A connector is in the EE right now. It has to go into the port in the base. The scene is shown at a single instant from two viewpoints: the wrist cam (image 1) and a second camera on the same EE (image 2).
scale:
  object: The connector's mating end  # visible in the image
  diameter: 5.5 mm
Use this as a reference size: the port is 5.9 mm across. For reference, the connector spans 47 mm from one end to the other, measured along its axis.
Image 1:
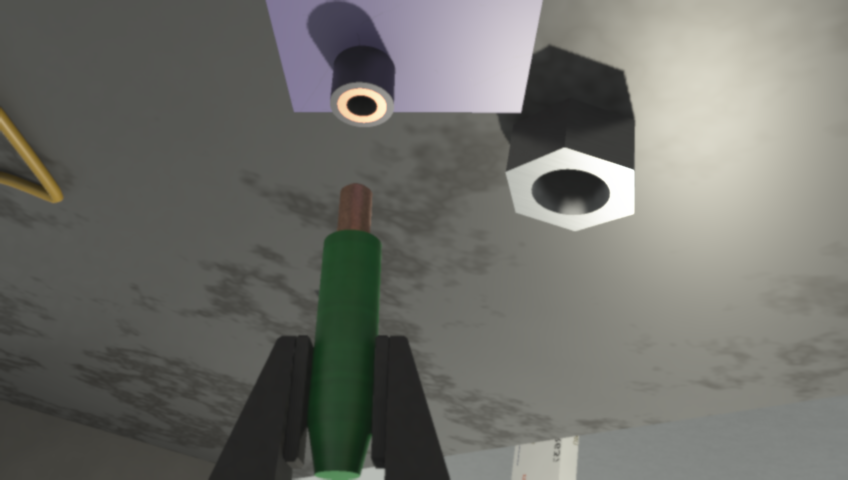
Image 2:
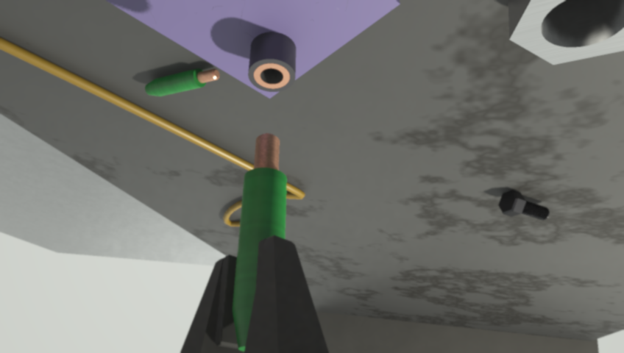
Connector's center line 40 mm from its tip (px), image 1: (340, 423)
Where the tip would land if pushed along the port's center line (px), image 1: (362, 105)
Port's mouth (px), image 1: (362, 105)
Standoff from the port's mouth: 19 mm
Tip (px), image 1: (356, 189)
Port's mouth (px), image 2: (271, 76)
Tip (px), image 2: (267, 138)
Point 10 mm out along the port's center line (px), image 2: (270, 106)
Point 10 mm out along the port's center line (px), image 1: (359, 147)
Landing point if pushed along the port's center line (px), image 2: (271, 75)
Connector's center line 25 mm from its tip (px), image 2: (262, 237)

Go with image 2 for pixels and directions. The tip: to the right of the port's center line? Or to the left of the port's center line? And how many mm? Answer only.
0 mm

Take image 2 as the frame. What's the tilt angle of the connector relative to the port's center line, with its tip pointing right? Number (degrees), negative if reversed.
0.0
